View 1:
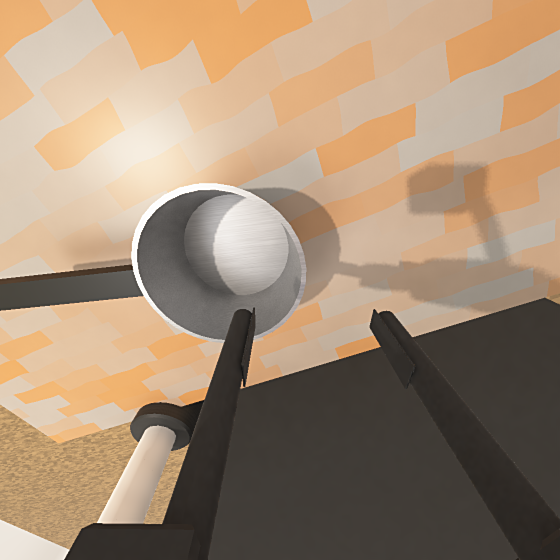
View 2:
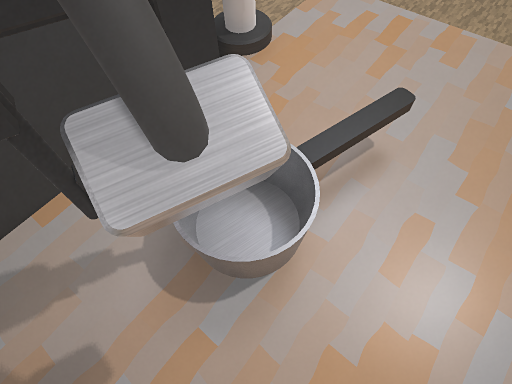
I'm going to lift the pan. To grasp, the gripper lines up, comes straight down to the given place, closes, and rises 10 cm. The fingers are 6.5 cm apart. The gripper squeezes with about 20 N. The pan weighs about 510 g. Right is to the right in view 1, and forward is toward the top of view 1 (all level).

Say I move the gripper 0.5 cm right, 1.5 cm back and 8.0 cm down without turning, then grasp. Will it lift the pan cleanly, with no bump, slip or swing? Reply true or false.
false

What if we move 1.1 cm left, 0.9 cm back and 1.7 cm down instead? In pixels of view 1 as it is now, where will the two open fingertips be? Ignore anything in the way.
[242, 312] and [342, 314]

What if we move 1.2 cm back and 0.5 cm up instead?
[255, 340] and [370, 341]
